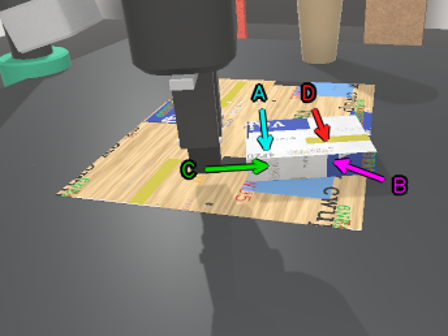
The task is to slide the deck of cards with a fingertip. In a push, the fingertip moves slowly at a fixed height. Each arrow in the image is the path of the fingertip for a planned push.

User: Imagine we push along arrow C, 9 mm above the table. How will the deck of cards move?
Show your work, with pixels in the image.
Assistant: The push goes from (206, 169) to (265, 165).
In the image, it goes mostly right.
The center of mass is at (305, 146).
The push's line passes below the center of mass.
Pushing right, below the center of mass, turns it counterclockwise.
Answer: It slides, and turns counterclockwise by about 10° (seen from above).
